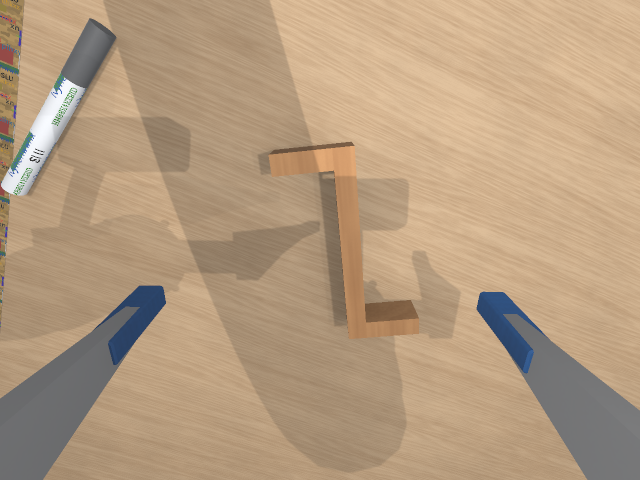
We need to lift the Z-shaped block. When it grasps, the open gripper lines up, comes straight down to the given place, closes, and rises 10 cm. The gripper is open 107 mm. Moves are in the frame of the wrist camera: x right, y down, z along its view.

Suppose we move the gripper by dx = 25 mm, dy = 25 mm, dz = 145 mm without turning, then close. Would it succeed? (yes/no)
no
